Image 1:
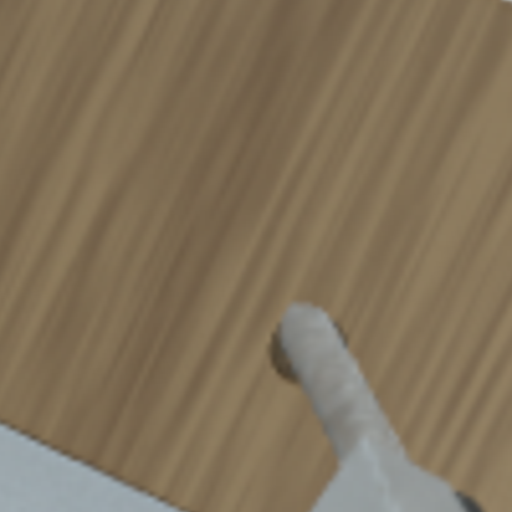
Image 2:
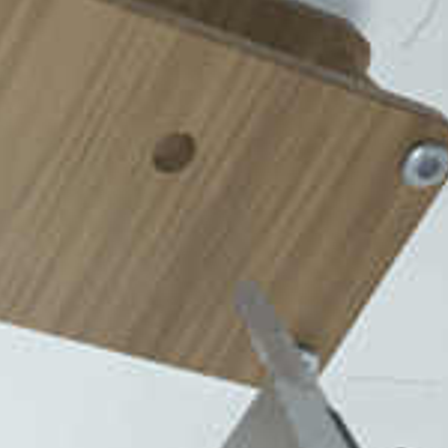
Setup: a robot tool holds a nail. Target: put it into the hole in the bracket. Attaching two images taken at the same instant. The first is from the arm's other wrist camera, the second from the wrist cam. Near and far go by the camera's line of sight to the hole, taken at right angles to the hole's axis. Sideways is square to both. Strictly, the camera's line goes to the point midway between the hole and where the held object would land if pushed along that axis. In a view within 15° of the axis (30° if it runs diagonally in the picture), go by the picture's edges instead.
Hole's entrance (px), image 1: (308, 349)
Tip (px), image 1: (292, 306)
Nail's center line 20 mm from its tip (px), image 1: (349, 413)
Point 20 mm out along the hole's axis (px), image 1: (291, 362)
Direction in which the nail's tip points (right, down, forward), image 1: [0.00, -0.32, 0.95]
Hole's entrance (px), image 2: (174, 152)
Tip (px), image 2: (240, 283)
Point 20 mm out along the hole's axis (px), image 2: (235, 240)
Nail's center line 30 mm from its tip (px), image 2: (295, 380)
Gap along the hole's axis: 22.9 mm
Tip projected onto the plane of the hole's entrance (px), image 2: (170, 180)
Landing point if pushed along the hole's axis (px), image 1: (311, 298)

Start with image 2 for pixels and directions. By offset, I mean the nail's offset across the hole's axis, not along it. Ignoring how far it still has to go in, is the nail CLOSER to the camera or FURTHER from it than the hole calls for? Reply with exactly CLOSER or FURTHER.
FURTHER

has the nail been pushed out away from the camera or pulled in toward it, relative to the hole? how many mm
pushed out away from the camera, 3.0 mm

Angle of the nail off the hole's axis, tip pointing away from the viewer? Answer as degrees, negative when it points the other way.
21

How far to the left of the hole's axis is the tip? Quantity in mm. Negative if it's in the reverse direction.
2.2

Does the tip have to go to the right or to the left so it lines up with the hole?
Right

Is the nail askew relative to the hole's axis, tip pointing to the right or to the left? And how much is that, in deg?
Right, 1°

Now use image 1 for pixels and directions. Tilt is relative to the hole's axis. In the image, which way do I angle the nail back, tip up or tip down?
Tip down

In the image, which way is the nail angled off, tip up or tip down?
Tip up
